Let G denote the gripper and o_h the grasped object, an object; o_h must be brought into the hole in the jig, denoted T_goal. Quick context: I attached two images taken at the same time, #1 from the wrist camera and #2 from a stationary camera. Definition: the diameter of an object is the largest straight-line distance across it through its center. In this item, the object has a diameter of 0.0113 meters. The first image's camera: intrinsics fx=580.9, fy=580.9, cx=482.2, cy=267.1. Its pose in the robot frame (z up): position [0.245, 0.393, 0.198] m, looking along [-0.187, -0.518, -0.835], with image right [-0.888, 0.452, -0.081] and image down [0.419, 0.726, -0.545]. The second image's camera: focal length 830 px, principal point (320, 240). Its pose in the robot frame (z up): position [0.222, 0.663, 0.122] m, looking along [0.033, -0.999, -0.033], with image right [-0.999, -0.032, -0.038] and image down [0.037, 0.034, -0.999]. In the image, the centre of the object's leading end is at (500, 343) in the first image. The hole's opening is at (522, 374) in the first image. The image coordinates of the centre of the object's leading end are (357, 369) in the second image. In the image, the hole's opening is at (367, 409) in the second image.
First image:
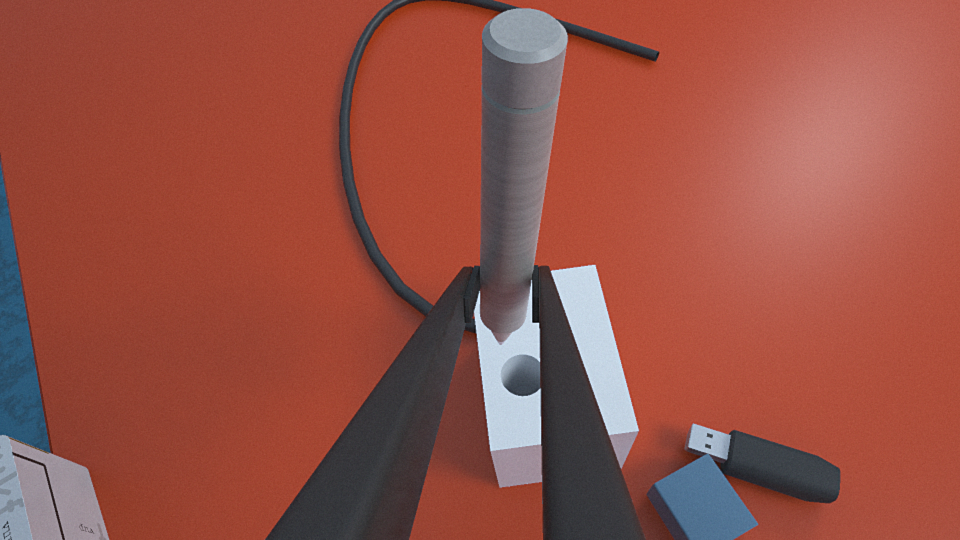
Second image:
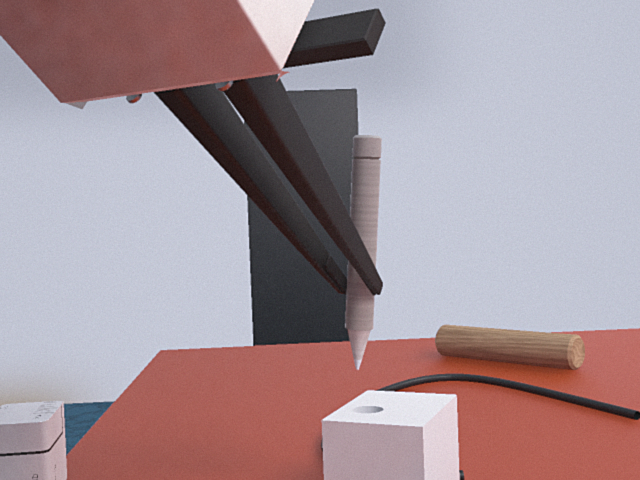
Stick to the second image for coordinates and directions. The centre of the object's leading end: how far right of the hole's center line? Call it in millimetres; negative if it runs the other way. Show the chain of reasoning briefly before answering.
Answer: Bottom at (357, 369), hole at (367, 409)
Gap along the axis ≈ 15.4 mm
Pushed straight in, it lands at (358, 406)
Its miss has a component of 9.0 px left
Scale that way ≈ 2.49 px/mm
Offset = 9.0 / 2.49 = 3.6 mm
=> -3.6

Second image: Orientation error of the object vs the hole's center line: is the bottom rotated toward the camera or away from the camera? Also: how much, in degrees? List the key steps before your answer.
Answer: If it were straight, the object would be seen about 79° from end-on
It's seen about 77° from end-on
Its upper end leans 79 - 77 = 2° toward the camera, so its bottom points away from the camera
=> Away, 2°

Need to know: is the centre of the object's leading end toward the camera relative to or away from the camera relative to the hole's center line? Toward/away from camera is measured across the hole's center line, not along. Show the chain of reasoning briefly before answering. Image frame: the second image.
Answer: The second image: bottom at (357, 369), hole at (367, 409)
The first image: bottom at (500, 343), hole at (522, 374)
Let g be the gap along the axis, d the offset away from the second image's camera, and s the offset to the right in the second image
s ≈ -3.6 mm
In the second image it looks 16.1 mm out along the axis: 0.97 g + 0.23 d = 16.1
In the first image it looks 8.6 mm out along the axis: 0.38 g + 0.83 d + 0.39 s = 8.6
Solving: g = 15.4 mm, d = 5.0 mm
=> Away

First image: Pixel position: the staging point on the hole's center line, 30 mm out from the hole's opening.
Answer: (519, 326)

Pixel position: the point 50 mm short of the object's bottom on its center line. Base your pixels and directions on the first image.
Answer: (509, 230)

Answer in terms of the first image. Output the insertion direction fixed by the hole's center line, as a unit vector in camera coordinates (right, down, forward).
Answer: [0.08, 0.54, 0.83]

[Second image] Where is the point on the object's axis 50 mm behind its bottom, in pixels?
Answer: (362, 245)

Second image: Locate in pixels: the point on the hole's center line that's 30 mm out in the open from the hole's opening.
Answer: (365, 334)

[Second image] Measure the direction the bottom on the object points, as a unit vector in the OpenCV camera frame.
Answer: [-0.04, 1.00, 0.08]

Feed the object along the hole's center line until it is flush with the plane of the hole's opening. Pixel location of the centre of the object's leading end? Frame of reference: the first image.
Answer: (503, 366)
